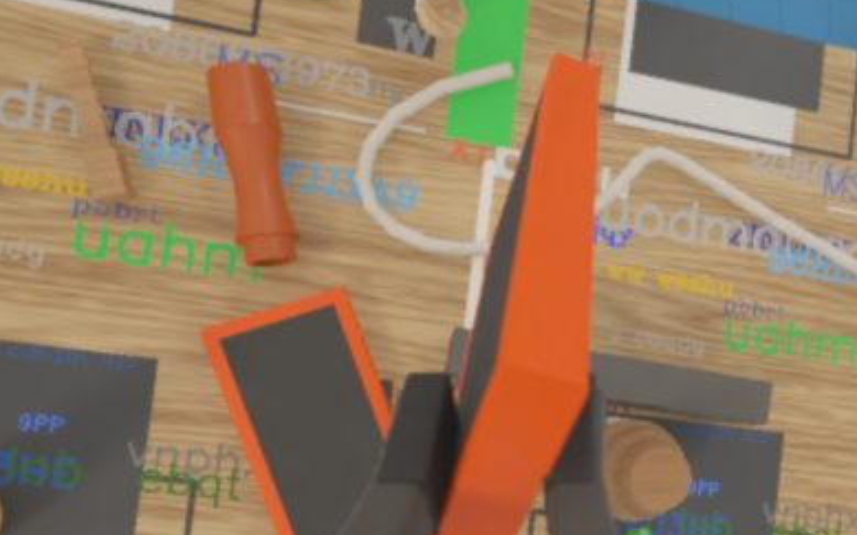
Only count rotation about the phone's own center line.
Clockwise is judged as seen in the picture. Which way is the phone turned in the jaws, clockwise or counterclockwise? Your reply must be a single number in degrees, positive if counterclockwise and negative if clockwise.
-21
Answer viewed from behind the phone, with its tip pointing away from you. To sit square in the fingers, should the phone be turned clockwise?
no
